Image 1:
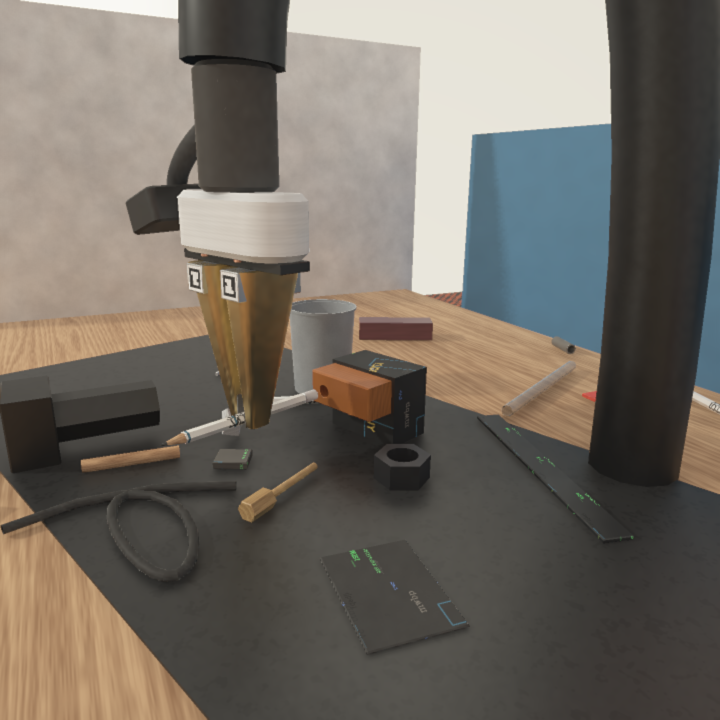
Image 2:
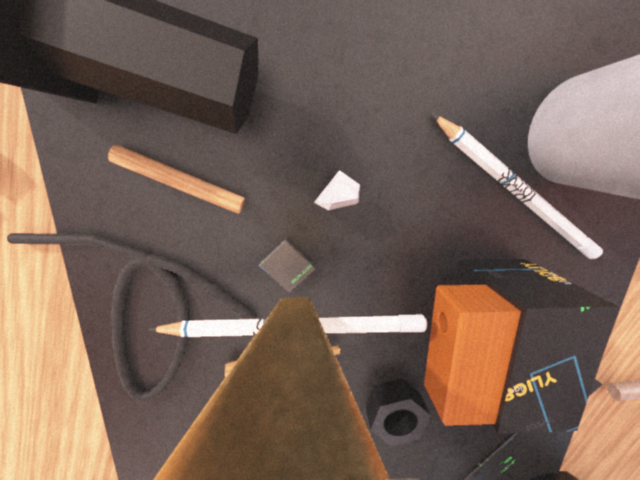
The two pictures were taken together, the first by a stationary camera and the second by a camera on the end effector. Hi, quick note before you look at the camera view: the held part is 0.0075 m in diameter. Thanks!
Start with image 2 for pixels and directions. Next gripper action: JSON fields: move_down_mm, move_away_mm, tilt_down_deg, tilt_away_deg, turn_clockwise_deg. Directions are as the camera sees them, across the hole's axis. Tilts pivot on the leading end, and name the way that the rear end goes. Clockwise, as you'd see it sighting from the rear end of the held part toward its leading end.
{"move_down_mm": 0.0, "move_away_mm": 0.0, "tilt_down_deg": 0, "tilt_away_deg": 0, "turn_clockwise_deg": 0}
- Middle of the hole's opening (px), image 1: (323, 391)
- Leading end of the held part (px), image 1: (315, 394)
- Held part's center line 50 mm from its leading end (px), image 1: (259, 412)
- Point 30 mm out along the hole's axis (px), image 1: (292, 401)
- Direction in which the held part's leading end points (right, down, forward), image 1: [0.69, -0.21, 0.69]
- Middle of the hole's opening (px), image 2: (442, 322)
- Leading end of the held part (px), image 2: (424, 323)
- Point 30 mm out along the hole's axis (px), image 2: (376, 324)
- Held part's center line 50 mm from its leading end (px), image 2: (313, 325)
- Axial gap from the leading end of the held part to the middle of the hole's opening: 8.1 mm
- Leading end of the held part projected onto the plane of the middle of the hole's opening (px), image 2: (442, 322)
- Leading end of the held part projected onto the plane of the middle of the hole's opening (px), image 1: (323, 391)

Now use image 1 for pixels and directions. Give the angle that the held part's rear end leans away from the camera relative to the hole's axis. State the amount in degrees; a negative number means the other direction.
0
